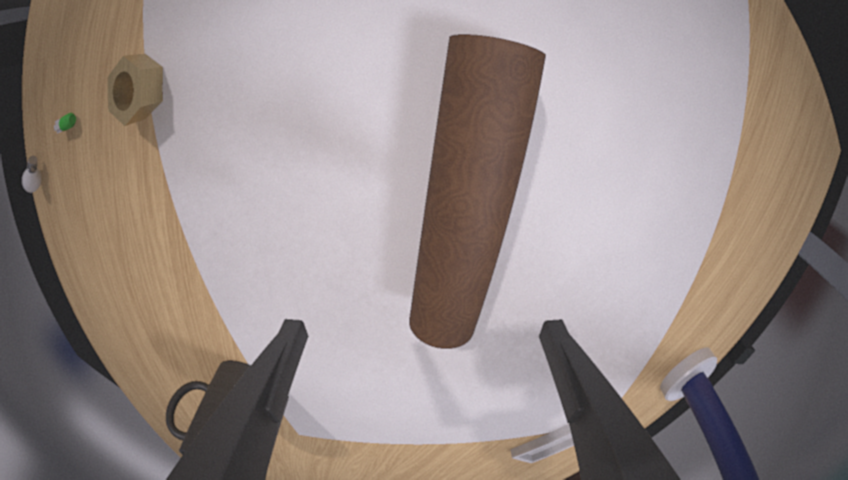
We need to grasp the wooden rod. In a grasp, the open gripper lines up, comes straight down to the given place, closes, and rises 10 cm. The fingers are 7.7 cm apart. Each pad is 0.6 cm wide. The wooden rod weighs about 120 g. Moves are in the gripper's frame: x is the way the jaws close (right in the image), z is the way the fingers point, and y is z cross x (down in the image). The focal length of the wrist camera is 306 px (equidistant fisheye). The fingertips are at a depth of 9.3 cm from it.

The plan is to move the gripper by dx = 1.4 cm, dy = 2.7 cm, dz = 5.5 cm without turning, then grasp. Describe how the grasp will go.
It slips out of the fingers as they lift.

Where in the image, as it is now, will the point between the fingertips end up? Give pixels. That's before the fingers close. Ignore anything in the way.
[451, 289]

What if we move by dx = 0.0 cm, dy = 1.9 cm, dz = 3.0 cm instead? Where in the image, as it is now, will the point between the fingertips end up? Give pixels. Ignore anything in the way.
[423, 312]

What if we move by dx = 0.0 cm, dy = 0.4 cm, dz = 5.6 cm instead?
[423, 251]
